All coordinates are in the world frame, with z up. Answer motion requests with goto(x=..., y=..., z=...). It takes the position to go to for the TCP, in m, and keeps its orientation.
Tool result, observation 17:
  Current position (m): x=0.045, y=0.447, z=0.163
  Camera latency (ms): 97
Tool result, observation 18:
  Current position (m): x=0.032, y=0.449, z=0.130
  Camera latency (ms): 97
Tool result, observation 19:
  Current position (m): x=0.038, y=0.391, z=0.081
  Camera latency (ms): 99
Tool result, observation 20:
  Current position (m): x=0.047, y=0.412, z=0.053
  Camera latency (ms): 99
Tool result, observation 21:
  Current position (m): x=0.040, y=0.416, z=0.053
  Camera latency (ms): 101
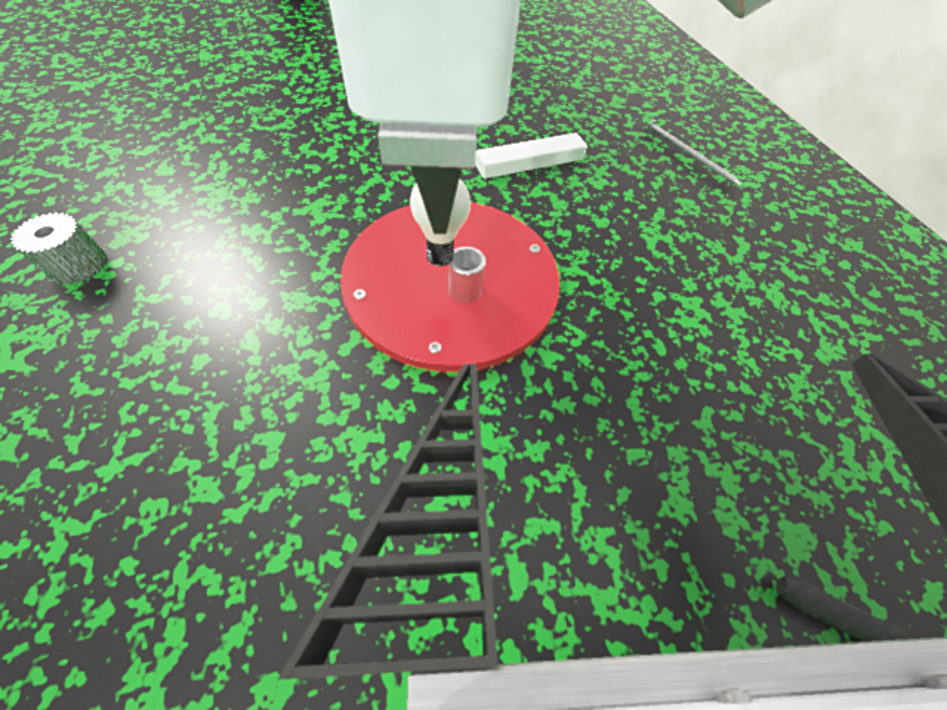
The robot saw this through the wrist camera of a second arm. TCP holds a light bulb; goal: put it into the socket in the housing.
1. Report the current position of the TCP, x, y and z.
x=0.040, y=0.416, z=0.053
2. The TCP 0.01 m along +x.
goto(x=0.050, y=0.416, z=0.053)
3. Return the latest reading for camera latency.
101 ms
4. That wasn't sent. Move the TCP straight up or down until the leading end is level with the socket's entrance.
goto(x=0.040, y=0.416, z=0.050)
